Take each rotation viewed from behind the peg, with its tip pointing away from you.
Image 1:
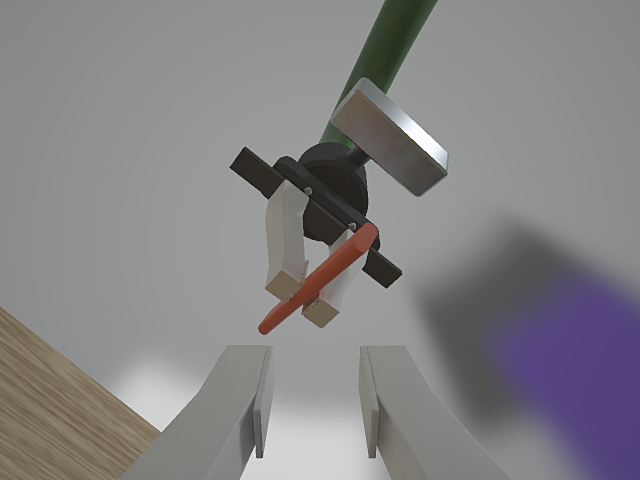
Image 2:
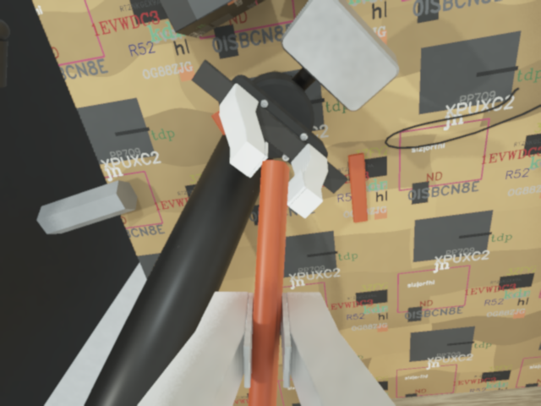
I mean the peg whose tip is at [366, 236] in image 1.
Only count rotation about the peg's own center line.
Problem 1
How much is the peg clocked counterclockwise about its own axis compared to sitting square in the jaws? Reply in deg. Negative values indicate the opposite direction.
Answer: 10.0

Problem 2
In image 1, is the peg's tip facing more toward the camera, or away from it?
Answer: toward
